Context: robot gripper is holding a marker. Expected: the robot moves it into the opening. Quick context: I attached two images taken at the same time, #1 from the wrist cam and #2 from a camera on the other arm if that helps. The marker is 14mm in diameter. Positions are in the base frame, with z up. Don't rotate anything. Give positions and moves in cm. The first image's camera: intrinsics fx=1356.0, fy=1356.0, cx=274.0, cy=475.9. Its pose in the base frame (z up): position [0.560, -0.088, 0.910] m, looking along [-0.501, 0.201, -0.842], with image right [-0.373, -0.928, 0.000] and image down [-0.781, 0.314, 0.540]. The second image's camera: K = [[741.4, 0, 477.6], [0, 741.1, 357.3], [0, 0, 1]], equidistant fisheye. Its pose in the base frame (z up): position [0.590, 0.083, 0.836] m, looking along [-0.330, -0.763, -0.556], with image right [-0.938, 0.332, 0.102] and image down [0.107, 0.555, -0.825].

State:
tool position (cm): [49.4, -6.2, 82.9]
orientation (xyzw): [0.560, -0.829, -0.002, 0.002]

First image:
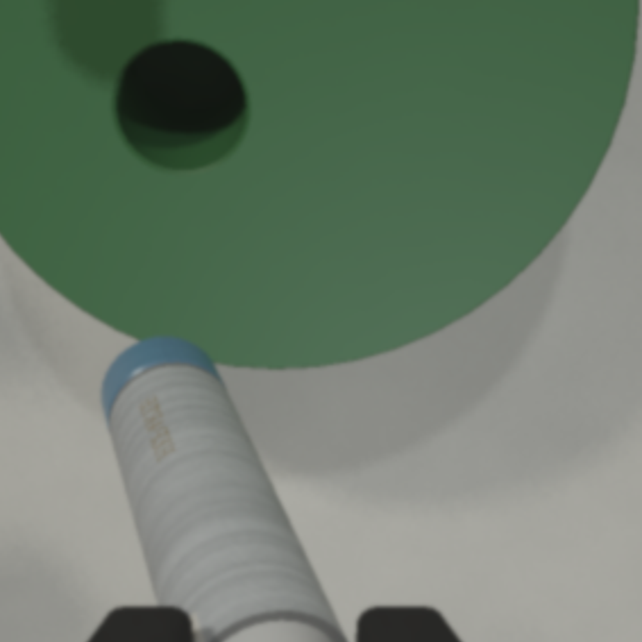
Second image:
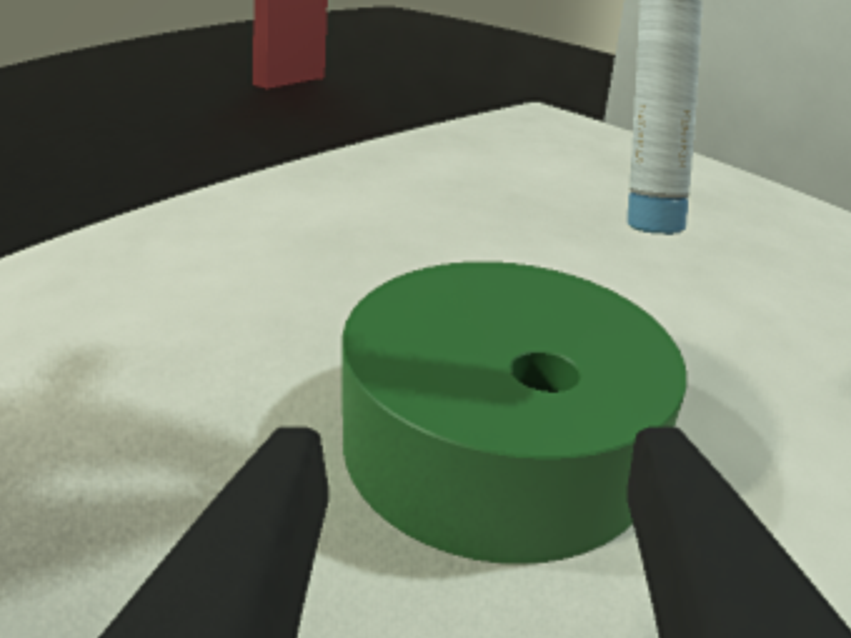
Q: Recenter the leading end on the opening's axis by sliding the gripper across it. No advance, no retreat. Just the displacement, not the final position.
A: [1.8, -0.8, 0.0]

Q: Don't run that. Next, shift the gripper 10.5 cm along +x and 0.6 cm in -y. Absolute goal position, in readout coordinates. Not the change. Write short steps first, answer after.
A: Now at [49.4, -6.2, 82.9]
Move by [10.5, -0.6, 0.0]
x: 49.4 + 10.5 = 59.9
y: -6.2 - 0.6 = -6.8
z: 82.9 + 0.0 = 82.9
So: [59.9, -6.8, 82.9]
